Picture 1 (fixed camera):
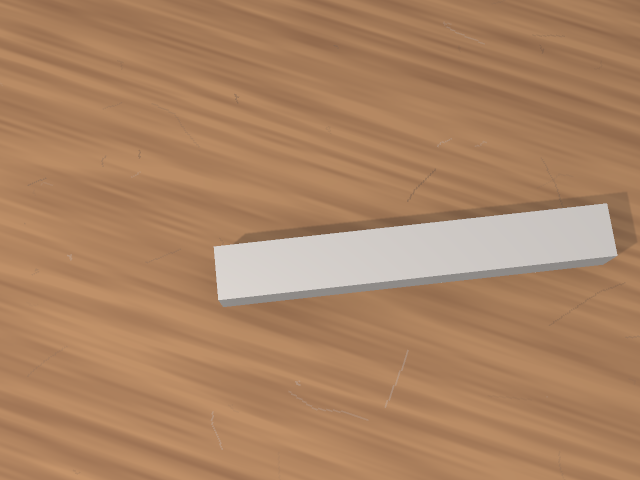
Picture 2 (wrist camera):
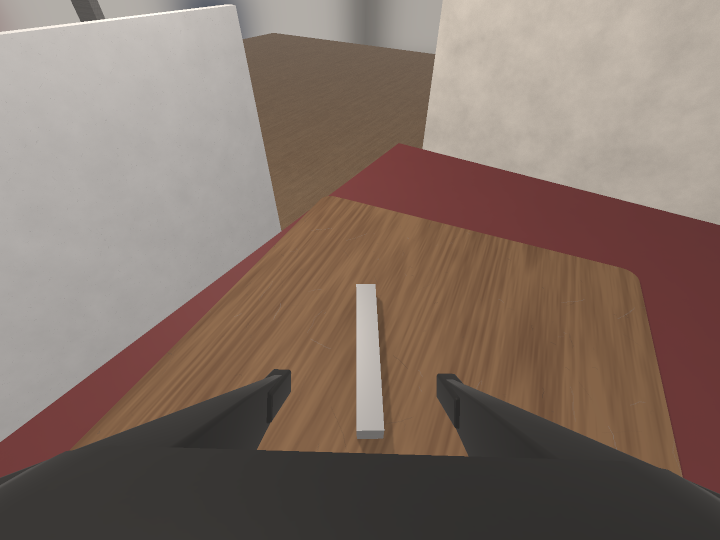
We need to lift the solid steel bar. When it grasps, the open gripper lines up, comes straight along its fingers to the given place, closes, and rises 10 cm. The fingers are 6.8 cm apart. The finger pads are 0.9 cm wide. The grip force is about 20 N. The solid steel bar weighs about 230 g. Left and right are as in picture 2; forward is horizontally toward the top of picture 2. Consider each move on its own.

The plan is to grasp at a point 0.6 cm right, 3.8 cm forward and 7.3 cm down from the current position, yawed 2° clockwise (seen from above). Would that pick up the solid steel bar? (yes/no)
yes

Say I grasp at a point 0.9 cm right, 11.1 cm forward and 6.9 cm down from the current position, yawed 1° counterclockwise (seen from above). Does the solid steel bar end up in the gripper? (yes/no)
yes

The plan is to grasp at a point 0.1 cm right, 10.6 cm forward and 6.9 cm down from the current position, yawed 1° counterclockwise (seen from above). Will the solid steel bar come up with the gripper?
Yes.
